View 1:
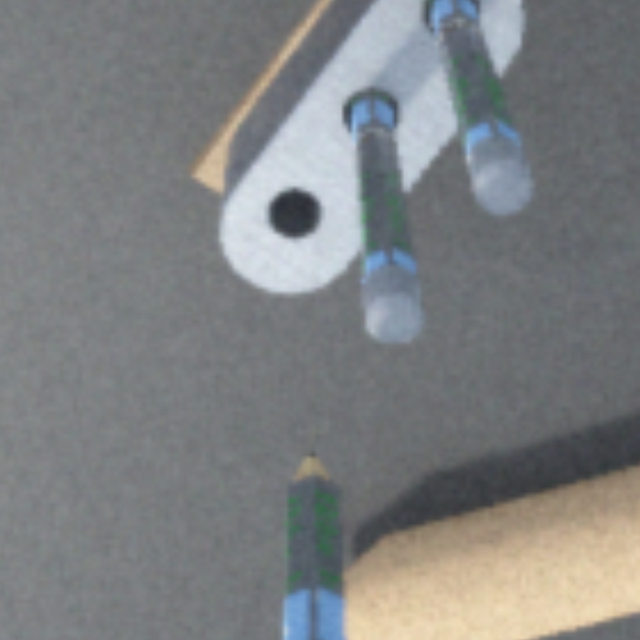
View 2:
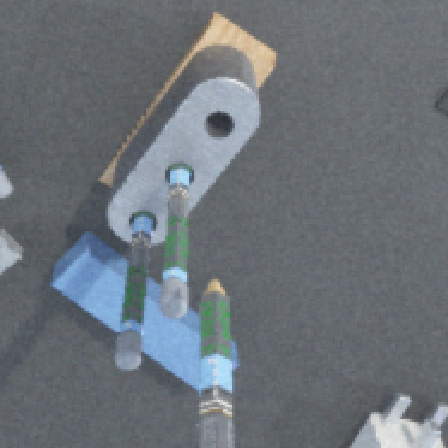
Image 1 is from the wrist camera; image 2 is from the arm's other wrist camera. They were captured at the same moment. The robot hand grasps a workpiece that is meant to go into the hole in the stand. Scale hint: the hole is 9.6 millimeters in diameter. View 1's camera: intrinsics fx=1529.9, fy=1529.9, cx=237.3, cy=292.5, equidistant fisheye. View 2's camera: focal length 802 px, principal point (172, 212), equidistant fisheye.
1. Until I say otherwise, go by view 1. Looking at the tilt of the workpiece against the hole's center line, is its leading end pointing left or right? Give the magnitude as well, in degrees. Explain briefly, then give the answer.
Leading end at (311, 453)
30 mm back along its center line: (314, 607)
If it were straight, that would be at (313, 607)
The difference has a component of 1.3 px right
At about 9.13 px/mm, that's 1.3 / 9.13 = 0.1 mm
Its tail end leans asin(0.1 / 30) = 0° that way
Answer: 0°

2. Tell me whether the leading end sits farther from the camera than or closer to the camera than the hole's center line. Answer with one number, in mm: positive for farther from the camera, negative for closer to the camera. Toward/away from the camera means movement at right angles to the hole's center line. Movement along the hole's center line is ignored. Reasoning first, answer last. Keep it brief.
View 1: leading end at (311, 453), hole at (294, 213)
View 2: leading end at (214, 277), hole at (219, 125)
Let g be the gap along the axis, d the offset away from view 1's camera, and s the offset to the right in view 1
s ≈ 2.3 mm
In view 1 it looks 30.0 mm out along the axis: 0.43 g + 0.9 d - 0.01 s = 30.0
In view 2 it looks 35.5 mm out along the axis: 0.44 g - 0.9 d - 0.04 s = 35.5
Solving: g = 75.4 mm, d = -2.7 mm
Answer: -2.7
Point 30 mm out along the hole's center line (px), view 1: (294, 299)
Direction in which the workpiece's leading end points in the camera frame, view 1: [0.03, -0.48, 0.88]
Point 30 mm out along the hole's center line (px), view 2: (221, 171)
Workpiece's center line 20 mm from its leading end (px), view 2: (215, 333)
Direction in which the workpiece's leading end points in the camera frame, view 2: [0.04, -0.53, 0.85]
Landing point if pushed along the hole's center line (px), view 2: (211, 133)
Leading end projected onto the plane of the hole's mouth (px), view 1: (308, 198)

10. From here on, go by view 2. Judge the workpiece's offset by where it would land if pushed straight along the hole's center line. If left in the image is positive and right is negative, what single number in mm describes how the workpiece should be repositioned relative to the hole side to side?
-2.4 mm

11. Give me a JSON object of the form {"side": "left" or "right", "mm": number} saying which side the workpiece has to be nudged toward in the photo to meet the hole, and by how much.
{"side": "right", "mm": 2.4}
